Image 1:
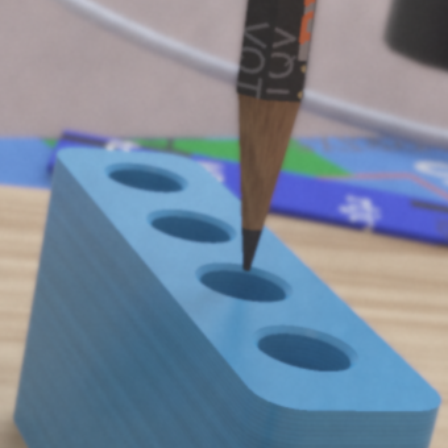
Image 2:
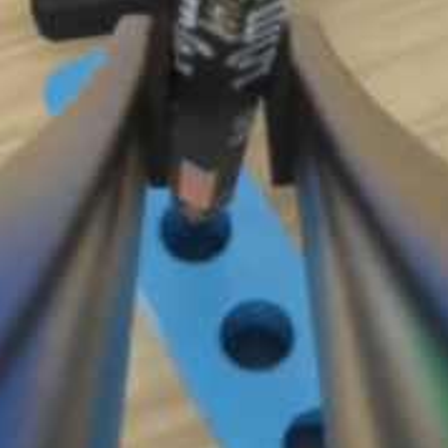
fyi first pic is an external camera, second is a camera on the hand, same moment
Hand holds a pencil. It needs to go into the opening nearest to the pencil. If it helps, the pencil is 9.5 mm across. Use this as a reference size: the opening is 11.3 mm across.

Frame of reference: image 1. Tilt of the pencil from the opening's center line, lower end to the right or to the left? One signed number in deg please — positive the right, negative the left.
4

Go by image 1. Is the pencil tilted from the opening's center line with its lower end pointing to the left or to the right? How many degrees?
Right, 4 deg

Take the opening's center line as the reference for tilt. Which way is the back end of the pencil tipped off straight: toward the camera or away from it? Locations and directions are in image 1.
The back end is tipped away from the camera.

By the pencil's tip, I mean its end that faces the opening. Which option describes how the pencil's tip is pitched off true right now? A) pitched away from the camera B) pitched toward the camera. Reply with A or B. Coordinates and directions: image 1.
B

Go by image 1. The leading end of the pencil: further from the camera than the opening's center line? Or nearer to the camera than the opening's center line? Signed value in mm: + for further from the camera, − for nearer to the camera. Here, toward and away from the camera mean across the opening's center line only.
0
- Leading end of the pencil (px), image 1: (246, 270)
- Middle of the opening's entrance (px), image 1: (244, 282)
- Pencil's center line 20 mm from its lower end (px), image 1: (267, 116)
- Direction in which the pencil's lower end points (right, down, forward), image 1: [-0.12, 0.97, 0.22]
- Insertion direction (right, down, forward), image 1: [-0.18, 0.93, 0.32]
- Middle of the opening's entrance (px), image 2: (195, 226)
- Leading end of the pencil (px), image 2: (194, 222)
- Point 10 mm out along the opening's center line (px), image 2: (192, 206)
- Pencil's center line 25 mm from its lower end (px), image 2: (201, 181)
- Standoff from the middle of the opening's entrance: 2 mm
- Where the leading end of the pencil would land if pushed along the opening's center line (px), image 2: (195, 225)
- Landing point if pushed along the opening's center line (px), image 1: (243, 282)
